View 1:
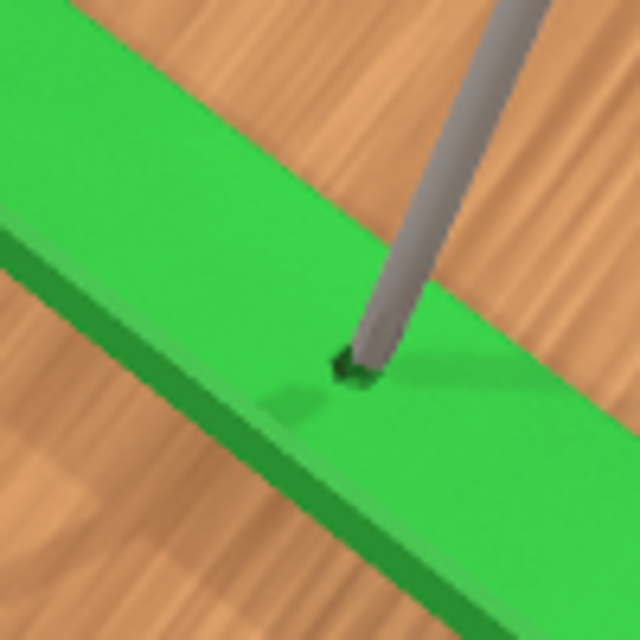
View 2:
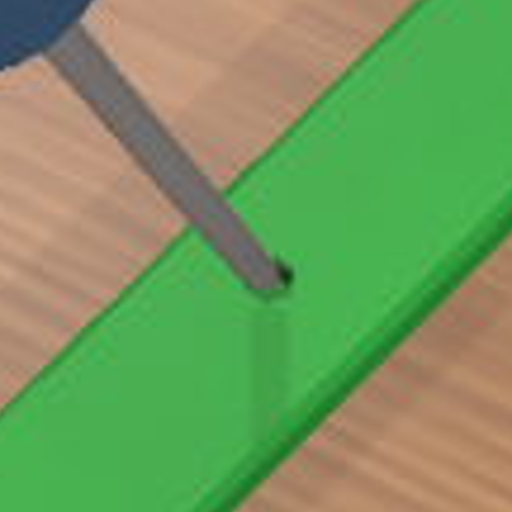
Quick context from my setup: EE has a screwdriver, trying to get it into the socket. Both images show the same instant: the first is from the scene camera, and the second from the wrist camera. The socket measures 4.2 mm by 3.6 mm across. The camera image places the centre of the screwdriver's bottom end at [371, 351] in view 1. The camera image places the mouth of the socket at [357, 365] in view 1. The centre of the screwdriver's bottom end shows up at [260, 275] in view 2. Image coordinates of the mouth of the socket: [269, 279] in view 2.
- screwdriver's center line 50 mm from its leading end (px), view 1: [507, 40]
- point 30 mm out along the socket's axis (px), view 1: [386, 110]
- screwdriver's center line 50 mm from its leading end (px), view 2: [92, 75]
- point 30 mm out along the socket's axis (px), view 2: [259, 125]
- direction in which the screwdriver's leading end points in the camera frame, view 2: [0.39, 0.25, 0.89]
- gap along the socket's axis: 2.8 mm
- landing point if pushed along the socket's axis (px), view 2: [261, 287]
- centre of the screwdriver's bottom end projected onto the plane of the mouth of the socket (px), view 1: [368, 373]
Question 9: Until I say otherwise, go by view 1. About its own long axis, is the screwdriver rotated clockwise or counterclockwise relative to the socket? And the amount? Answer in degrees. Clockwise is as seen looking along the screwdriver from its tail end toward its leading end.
Hard to tell from this view: probably between 5 deg clockwise and 26 deg counterclockwise. I'd look again from closer, or from another side.
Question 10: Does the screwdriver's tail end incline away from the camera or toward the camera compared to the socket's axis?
toward
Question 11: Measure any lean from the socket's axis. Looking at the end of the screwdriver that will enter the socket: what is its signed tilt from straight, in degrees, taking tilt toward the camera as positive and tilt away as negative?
-11°
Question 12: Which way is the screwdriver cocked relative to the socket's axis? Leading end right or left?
left
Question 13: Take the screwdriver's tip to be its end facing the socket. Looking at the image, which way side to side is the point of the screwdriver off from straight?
Left
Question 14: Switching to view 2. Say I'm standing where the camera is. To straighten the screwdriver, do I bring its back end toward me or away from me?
Away
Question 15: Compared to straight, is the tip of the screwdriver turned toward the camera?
No
